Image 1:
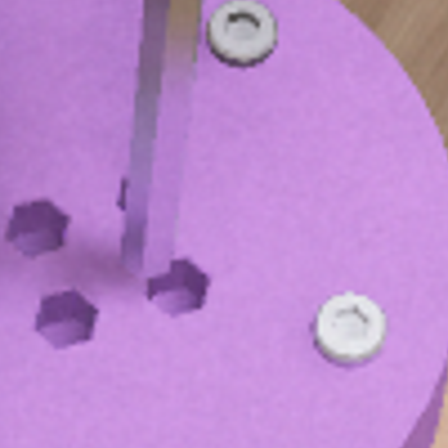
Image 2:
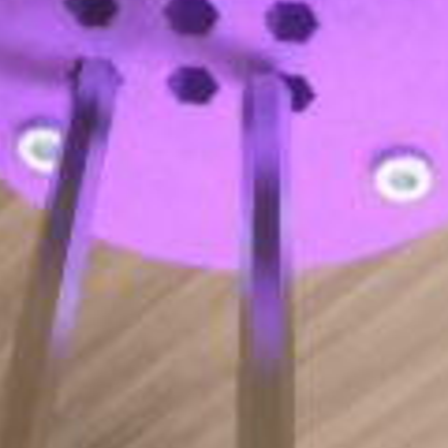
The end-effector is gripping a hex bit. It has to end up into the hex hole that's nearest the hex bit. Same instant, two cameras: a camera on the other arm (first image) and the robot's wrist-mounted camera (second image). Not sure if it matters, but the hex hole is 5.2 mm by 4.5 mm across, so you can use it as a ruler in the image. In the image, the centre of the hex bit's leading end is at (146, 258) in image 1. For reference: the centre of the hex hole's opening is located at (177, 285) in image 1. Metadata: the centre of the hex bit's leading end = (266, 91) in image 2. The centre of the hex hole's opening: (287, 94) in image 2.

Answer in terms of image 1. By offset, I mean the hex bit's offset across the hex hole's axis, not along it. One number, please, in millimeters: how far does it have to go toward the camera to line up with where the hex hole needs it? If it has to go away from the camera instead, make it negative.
+1.4 mm

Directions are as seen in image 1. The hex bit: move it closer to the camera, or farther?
Closer

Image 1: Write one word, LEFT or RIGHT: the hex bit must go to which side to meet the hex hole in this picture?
RIGHT

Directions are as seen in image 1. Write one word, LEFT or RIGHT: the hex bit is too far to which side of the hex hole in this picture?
LEFT

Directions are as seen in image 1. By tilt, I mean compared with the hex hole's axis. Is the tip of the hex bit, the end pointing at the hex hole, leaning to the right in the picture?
No

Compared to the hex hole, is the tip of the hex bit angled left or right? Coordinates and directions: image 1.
Left.

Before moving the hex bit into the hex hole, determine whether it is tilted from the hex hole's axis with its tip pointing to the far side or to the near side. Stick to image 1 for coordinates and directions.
Near side

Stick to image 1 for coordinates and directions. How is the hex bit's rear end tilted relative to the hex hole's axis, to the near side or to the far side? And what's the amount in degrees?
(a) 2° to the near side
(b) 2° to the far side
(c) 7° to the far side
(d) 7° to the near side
c

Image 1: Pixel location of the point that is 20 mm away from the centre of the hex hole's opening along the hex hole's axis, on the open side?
(178, 164)

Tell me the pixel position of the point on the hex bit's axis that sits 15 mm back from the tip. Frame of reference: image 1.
(158, 146)

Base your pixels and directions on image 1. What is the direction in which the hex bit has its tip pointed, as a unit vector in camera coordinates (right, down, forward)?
[-0.12, 0.67, 0.73]

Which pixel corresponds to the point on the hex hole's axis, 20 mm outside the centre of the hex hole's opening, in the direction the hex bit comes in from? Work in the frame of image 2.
(268, 249)

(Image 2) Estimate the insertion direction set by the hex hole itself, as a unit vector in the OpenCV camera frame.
[0.09, -0.83, 0.55]

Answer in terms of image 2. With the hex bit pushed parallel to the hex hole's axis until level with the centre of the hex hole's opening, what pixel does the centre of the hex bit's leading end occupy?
(268, 75)

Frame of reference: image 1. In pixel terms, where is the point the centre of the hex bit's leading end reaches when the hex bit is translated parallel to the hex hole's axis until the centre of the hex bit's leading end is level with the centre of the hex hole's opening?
(147, 270)

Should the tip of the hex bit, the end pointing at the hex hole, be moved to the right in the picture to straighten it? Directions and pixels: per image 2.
Yes

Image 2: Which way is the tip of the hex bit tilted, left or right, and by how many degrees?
Left, 5 degrees

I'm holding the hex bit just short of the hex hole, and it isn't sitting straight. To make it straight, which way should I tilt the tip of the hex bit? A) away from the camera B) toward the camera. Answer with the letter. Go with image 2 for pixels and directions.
B

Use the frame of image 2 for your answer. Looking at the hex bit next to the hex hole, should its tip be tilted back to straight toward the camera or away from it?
Its tip should be tilted back toward the camera.
